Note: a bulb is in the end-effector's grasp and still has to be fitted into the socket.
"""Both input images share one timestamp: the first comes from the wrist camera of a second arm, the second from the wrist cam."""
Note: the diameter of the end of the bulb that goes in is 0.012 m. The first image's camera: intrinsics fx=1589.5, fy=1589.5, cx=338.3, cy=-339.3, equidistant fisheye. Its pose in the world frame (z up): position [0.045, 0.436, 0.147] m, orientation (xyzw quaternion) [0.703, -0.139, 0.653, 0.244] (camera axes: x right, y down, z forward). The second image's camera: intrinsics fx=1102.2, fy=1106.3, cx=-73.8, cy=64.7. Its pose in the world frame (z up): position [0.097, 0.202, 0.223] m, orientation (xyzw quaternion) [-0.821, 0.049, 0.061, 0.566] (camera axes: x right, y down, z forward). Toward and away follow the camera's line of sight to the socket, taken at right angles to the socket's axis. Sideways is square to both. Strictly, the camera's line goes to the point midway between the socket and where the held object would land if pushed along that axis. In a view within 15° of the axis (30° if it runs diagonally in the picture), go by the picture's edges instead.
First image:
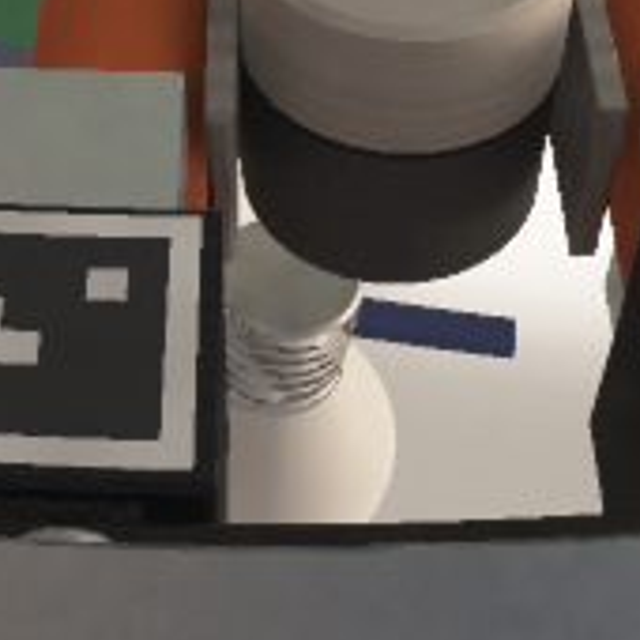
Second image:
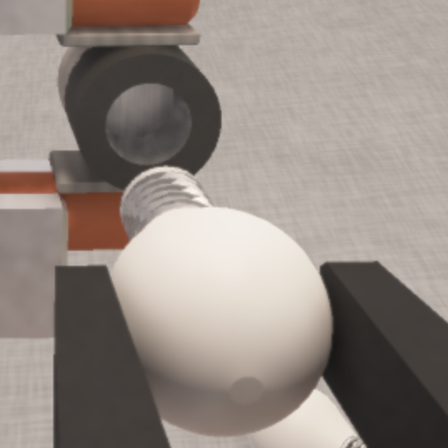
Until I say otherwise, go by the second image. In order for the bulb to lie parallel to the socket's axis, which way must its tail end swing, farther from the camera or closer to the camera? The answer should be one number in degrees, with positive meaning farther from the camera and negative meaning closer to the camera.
-6.2

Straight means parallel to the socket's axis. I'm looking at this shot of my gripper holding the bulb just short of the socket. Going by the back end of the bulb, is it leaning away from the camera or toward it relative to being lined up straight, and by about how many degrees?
Away from the camera, 6.2°

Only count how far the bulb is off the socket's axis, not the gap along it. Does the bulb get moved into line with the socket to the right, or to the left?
right

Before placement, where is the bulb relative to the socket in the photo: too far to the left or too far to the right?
It's too far to the left.

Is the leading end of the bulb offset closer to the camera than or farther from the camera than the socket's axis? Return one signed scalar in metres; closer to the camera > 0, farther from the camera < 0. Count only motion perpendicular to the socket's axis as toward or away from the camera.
-0.0060

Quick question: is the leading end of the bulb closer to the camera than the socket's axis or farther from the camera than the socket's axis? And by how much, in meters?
0.0060 m farther
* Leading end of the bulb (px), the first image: x=289, y=272
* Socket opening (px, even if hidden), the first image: x=390, y=165
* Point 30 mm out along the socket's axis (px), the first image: x=370, y=389
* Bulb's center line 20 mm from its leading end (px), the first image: x=261, y=402
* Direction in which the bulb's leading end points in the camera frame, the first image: [0.14, -0.83, -0.53]
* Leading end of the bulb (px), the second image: x=162, y=203
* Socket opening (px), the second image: x=148, y=124
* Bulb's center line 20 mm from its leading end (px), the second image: x=199, y=285
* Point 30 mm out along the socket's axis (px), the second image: x=196, y=205
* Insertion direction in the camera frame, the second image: [0.00, -0.27, 0.96]
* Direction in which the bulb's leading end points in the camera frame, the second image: [-0.02, -0.37, 0.93]
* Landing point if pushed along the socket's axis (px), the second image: x=144, y=170
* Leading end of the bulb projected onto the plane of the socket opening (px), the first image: x=291, y=169
